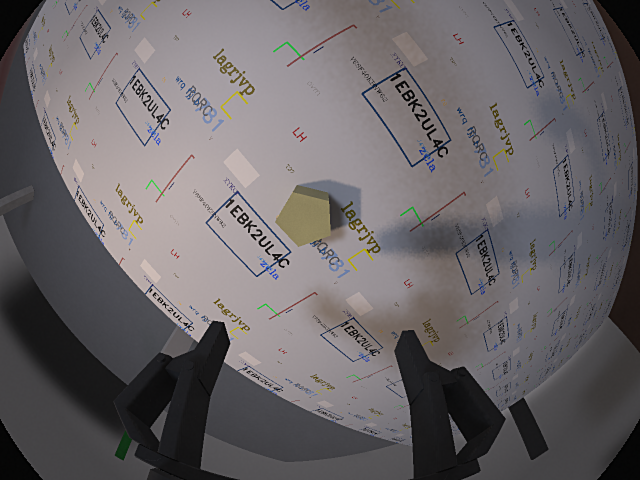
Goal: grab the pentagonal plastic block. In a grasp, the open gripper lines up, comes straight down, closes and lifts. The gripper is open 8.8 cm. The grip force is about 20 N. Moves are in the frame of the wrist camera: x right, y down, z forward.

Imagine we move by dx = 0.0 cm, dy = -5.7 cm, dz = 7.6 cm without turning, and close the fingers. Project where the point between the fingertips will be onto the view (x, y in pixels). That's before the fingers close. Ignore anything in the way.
[315, 231]

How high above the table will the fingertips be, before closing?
0.9 cm

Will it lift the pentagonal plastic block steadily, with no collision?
Yes
